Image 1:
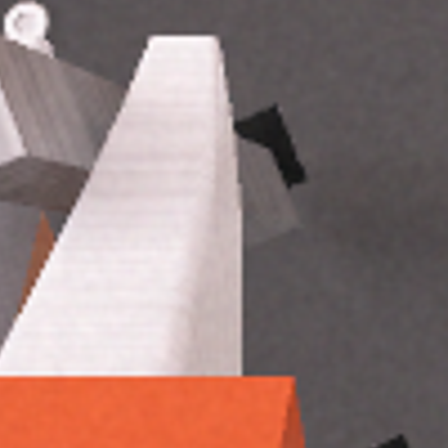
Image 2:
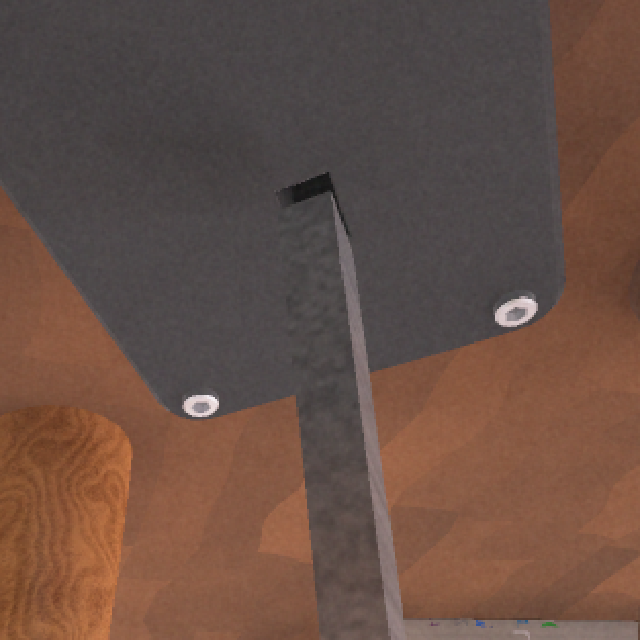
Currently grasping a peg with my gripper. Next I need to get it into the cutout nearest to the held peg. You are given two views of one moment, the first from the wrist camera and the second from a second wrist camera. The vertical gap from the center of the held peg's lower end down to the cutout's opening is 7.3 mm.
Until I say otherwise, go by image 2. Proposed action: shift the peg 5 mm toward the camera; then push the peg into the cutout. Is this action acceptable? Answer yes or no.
No. That move goes the wrong way. Shift the peg 5 mm away from the camera. Then push it straight in.

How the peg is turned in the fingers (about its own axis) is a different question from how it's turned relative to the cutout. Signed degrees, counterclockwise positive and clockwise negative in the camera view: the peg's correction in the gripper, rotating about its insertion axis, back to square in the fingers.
-24°

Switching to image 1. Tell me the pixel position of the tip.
(262, 198)

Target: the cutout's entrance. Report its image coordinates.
(266, 153)

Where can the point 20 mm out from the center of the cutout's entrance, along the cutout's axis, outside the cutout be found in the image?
(222, 134)

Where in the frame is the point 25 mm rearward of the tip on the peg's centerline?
(202, 179)

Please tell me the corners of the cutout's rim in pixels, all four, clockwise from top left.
(227, 126), (275, 104), (306, 180), (258, 201)

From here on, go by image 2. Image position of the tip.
(316, 232)

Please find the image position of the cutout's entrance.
(313, 215)

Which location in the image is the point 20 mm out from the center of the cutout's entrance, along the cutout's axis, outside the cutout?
(333, 383)

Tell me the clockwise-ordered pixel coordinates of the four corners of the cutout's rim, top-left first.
(275, 193), (328, 173), (349, 235), (299, 253)

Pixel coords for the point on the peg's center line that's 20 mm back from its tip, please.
(338, 419)

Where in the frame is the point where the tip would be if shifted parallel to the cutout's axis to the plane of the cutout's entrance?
(308, 173)

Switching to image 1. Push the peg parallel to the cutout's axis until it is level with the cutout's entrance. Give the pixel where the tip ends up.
(277, 202)
